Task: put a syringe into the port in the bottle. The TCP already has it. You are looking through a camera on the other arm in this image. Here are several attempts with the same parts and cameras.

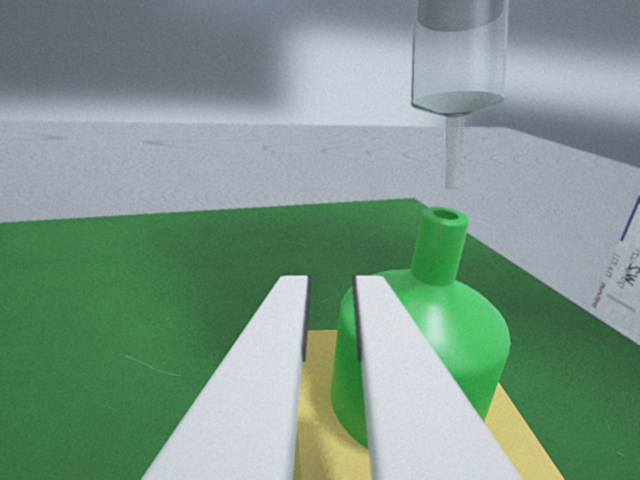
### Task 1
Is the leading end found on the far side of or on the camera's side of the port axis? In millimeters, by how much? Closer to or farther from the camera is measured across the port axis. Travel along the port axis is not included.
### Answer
5.2 mm to the camera's side
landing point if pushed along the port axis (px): (445, 221)

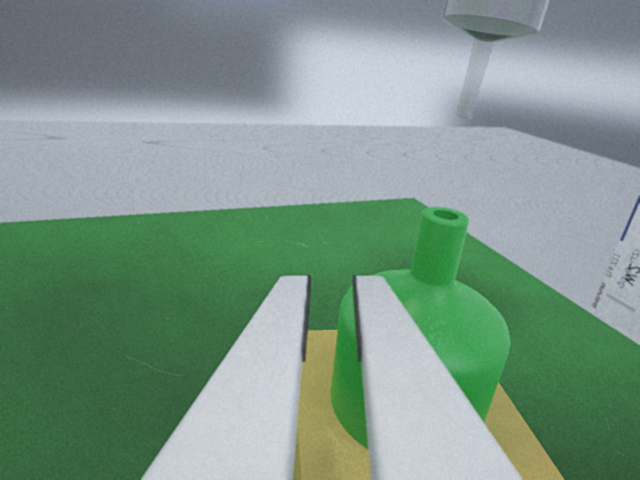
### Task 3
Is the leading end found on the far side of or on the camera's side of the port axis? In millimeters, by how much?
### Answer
1.8 mm to the far side
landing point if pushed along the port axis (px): (442, 211)

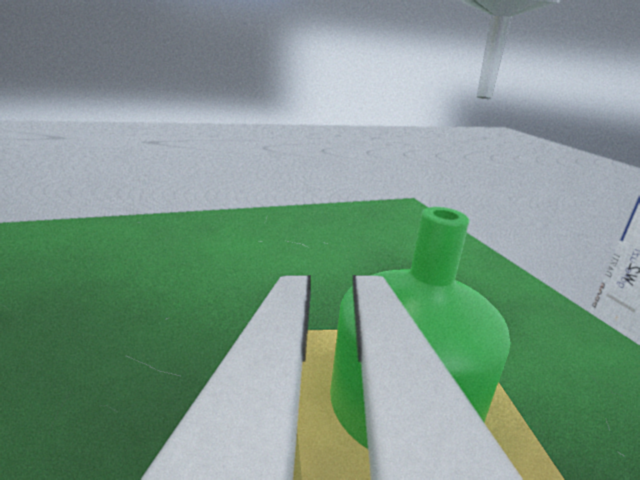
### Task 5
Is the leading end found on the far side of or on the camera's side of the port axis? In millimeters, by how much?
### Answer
3.2 mm to the far side
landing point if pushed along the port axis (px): (457, 212)

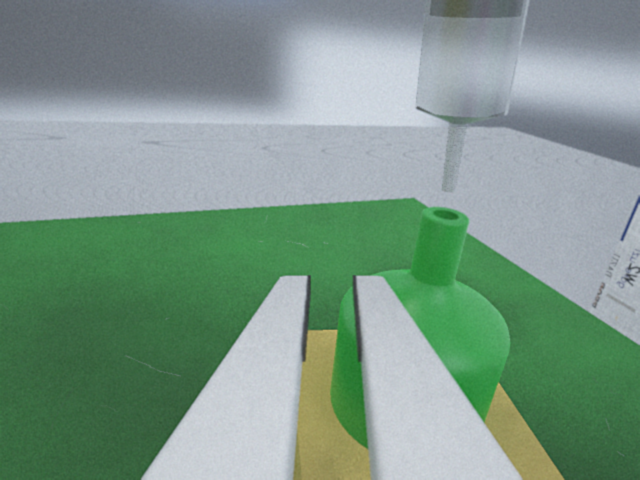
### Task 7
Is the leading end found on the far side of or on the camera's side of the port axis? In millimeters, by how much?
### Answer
2.0 mm to the far side
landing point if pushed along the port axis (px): (443, 211)

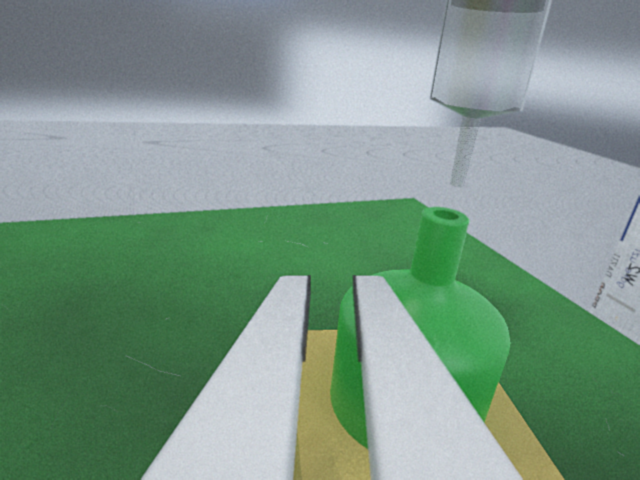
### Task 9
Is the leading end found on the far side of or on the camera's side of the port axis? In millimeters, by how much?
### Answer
2.0 mm to the far side
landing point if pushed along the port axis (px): (450, 213)

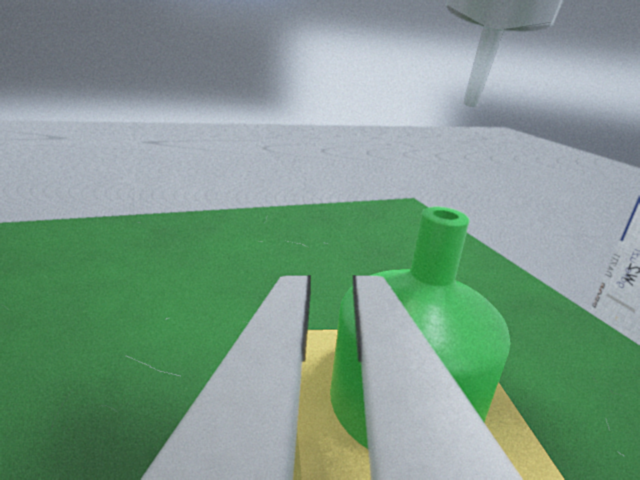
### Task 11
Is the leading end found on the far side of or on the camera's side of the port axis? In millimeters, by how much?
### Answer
1.4 mm to the far side
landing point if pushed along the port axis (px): (446, 212)

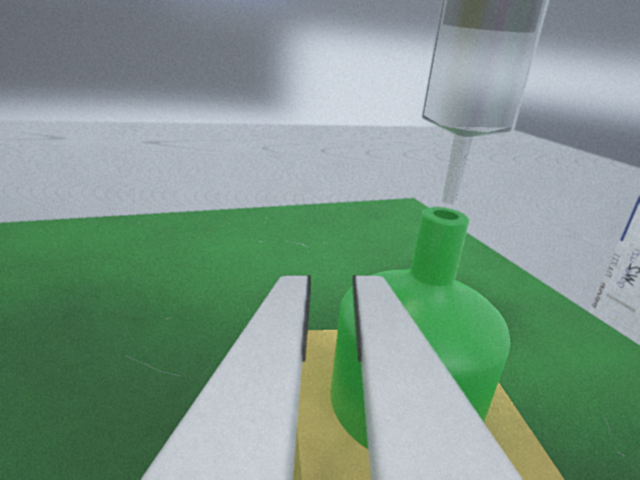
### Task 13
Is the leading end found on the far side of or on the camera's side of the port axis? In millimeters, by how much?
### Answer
0.0 mm
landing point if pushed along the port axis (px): (445, 214)

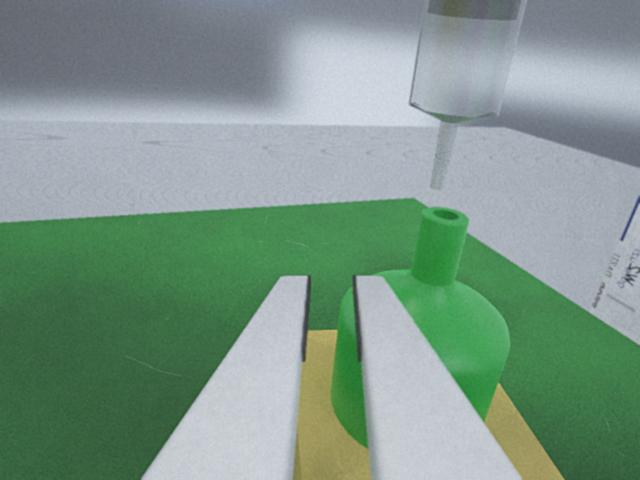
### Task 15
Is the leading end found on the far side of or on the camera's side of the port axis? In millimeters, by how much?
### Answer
2.6 mm to the far side
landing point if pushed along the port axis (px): (432, 208)
